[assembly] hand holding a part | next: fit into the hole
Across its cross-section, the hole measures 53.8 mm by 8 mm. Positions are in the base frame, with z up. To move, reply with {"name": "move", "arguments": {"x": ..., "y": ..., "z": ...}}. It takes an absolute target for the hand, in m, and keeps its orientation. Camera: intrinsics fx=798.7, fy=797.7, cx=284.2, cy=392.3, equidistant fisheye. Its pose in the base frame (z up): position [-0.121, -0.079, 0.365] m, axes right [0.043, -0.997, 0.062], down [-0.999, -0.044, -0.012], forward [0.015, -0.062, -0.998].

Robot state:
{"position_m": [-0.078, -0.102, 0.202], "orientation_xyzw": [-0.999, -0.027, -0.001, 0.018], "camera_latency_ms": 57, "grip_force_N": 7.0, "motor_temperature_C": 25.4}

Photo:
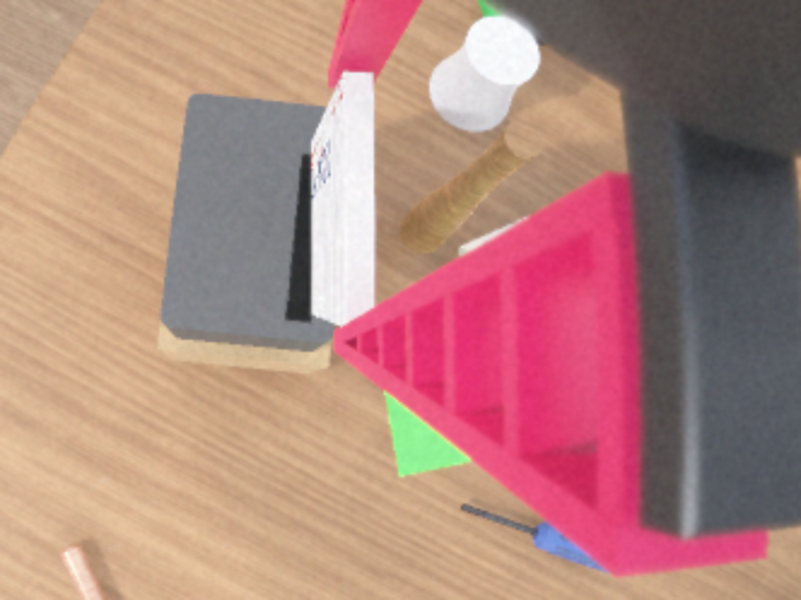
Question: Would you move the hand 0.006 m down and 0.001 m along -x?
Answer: {"name": "move", "arguments": {"x": -0.079, "y": -0.102, "z": 0.196}}
